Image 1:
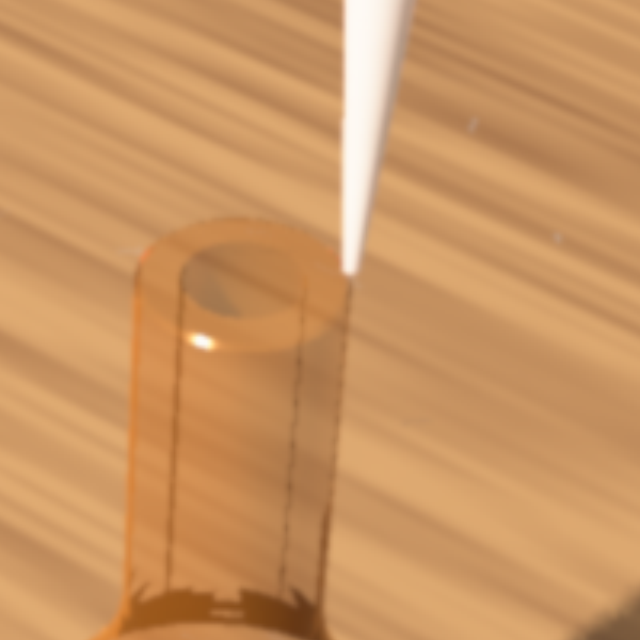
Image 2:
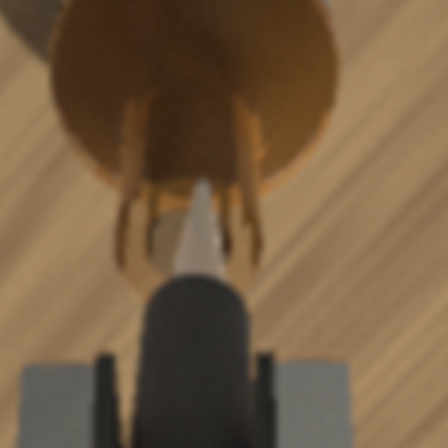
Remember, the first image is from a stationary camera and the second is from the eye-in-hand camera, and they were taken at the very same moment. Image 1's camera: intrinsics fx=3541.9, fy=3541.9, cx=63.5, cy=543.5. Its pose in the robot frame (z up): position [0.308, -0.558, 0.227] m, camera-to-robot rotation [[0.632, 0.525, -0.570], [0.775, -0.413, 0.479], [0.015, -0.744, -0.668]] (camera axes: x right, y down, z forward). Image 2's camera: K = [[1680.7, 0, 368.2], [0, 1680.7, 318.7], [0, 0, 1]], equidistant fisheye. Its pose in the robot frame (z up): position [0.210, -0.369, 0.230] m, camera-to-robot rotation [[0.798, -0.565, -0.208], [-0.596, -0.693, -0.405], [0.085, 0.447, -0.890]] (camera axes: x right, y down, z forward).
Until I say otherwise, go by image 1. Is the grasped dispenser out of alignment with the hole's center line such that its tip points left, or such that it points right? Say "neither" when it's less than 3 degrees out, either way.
neither

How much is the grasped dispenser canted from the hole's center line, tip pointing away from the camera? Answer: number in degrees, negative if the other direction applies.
-1

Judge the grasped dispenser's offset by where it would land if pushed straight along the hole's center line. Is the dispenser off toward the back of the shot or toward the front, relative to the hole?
Toward the front

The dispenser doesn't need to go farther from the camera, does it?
Yes, it does.

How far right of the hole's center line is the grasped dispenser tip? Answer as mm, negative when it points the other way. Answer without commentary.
7.5

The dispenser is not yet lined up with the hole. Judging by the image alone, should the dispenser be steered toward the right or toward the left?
Toward the left

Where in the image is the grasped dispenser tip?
[351, 269]

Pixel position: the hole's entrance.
[243, 279]

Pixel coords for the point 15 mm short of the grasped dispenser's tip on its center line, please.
[371, 88]

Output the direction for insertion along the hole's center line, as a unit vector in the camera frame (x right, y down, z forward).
[-0.02, 0.74, 0.67]

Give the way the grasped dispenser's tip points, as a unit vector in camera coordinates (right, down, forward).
[-0.03, 0.75, 0.66]

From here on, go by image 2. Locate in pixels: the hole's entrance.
[188, 246]

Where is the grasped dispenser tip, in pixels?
[202, 186]

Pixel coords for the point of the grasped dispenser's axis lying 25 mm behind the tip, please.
[197, 292]

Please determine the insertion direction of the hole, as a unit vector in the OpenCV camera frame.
[-0.09, -0.45, 0.89]

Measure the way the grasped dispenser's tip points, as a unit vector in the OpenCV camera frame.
[-0.07, -0.43, 0.90]

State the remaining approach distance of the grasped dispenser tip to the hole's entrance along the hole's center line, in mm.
2.2 mm

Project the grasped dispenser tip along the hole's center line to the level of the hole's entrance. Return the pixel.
[202, 178]

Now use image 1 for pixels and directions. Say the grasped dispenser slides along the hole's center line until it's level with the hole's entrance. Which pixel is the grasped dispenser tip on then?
[349, 293]
